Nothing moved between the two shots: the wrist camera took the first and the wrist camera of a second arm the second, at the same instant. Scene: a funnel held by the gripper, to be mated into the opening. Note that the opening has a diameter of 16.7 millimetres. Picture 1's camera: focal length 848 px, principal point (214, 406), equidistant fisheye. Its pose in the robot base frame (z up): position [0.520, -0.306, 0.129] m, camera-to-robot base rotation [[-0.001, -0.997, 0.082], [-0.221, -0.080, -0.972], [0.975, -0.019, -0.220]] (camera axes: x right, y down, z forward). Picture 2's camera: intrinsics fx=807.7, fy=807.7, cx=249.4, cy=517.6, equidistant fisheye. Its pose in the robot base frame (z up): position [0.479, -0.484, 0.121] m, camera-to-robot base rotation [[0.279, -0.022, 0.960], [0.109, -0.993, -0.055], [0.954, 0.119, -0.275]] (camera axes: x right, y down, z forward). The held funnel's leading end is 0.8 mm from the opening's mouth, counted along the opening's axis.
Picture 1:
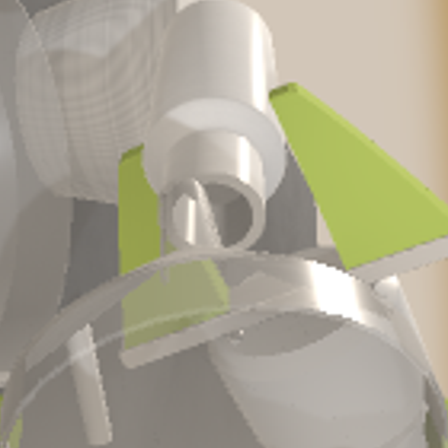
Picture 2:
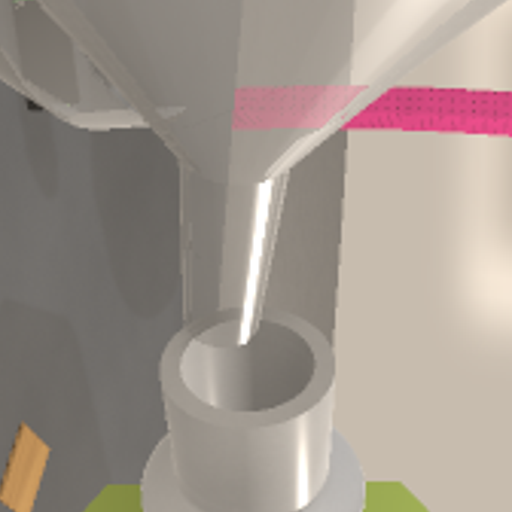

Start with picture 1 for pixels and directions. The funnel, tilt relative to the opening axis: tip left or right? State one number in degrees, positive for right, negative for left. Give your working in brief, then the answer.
Tip at (182, 198)
50 mm back along its center line: (209, 365)
If it were straight, that would be at (169, 367)
The difference has a component of 39.4 px right
At about 6.36 px/mm, that's 39.4 / 6.36 = 6.2 mm
Its tail end leans asin(6.2 / 50) = 7° that way, so its tip points left
Answer: -7
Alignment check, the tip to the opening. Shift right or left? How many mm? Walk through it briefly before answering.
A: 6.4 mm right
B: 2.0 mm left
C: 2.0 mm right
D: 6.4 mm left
Tip at (182, 198), opening at (212, 217)
Gap along the axis ≈ 0.8 mm
Pushed straight in, it lands at (182, 196)
Its miss has a component of 31.3 px left
Scale that way ≈ 4.89 px/mm
Offset = 31.3 / 4.89 = 6.4 mm
Answer: A
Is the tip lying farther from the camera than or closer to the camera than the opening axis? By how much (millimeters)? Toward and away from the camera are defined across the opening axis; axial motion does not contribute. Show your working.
Picture 1: tip at (182, 198), opening at (212, 217)
Picture 2: tip at (221, 321), opening at (247, 362)
Let g be the gap along the axis, d the offset away from picture 1's camera, and s the offset to the right in picture 1
s ≈ -6.4 mm
In picture 1 it looks -3.8 mm out along the axis: 0.55 g + 0.83 d + 0.03 s = -3.8
In picture 2 it looks 5.6 mm out along the axis: 0.73 g - 0.6 d - 0.34 s = 5.6
Solving: g = 0.7 mm, d = -4.8 mm
Answer: closer, 4.8 mm
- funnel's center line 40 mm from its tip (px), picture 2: (246, 33)
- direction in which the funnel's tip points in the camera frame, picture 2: [-0.08, 0.53, 0.84]
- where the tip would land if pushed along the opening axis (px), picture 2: (221, 325)
